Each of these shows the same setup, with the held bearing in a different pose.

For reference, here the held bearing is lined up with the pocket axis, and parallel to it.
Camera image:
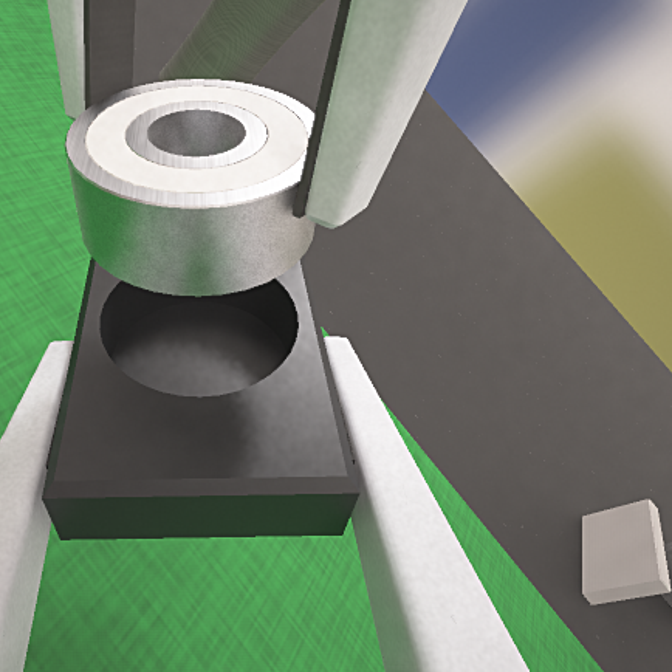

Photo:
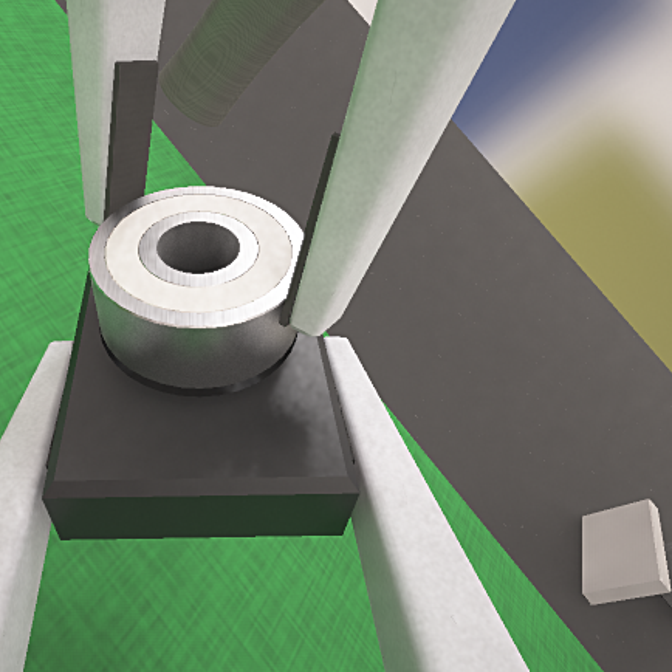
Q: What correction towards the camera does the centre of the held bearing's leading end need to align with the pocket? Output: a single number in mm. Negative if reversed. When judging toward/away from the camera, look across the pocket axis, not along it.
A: 0
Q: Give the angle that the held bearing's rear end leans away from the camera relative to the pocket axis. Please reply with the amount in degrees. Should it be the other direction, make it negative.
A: -0.1

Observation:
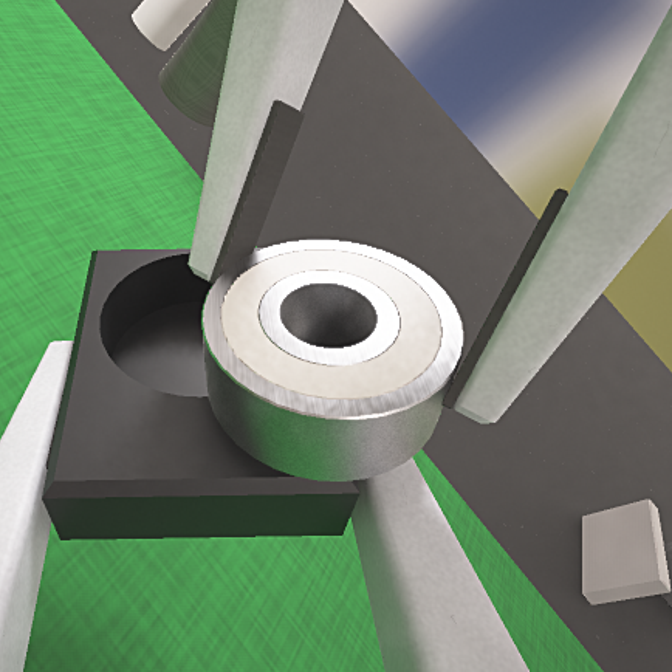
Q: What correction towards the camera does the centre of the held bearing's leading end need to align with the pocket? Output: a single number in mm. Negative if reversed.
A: -16
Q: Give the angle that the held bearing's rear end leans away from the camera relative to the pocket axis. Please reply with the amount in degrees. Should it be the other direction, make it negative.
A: 1.8

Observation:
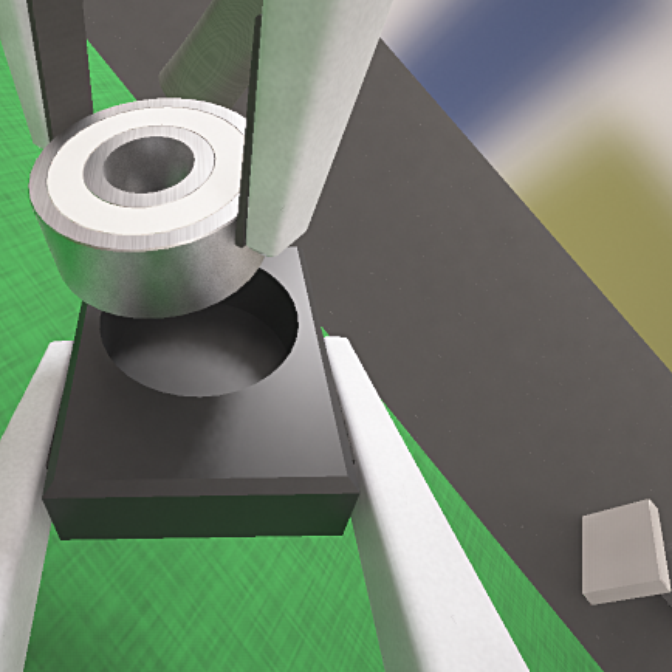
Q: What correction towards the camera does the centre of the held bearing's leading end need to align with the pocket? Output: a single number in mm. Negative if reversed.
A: 4
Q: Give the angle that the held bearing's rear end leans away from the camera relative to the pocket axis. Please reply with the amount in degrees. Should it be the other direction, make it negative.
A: -6.0

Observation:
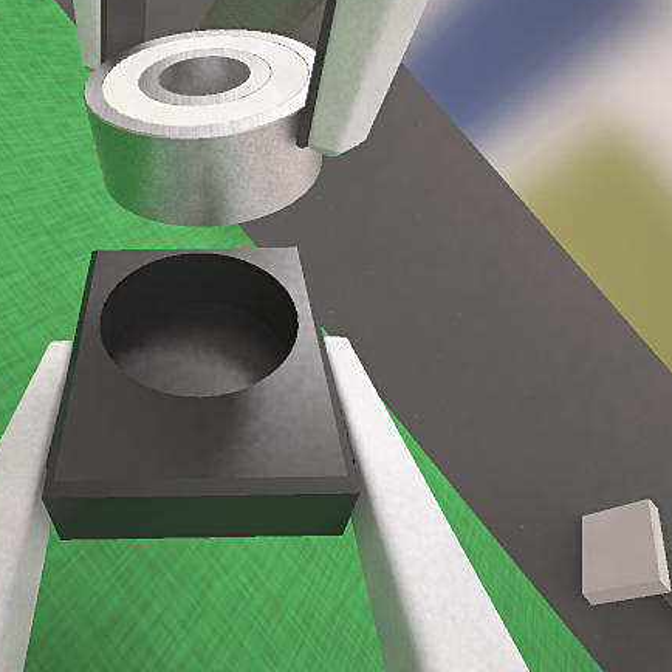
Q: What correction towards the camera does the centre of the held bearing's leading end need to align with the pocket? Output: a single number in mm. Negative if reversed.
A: 13
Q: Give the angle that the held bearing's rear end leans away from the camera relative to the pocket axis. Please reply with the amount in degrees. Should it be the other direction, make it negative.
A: -1.2
